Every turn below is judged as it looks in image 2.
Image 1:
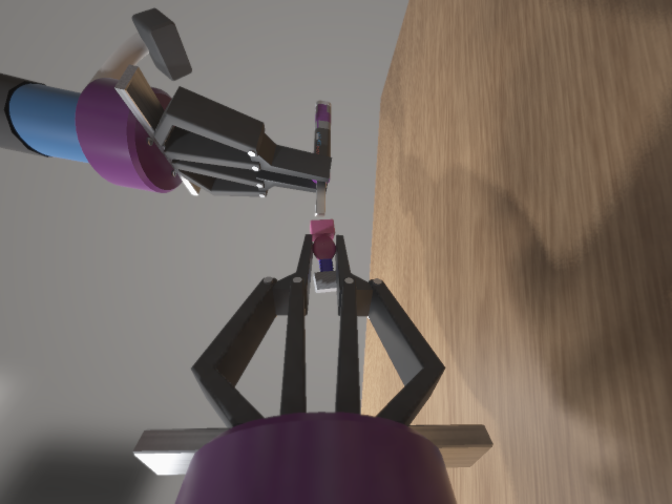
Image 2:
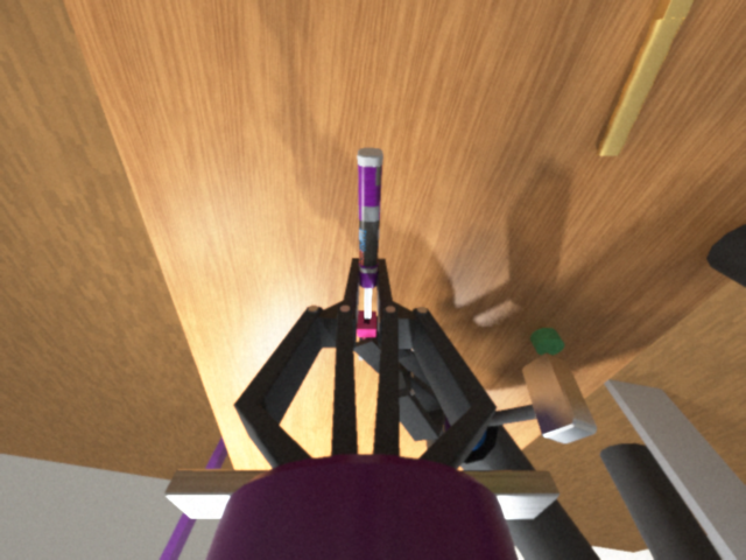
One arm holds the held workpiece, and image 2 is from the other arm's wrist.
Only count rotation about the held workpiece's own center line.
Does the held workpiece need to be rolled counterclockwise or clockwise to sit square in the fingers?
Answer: clockwise
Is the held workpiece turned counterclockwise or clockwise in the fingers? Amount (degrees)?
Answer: counterclockwise, 5°
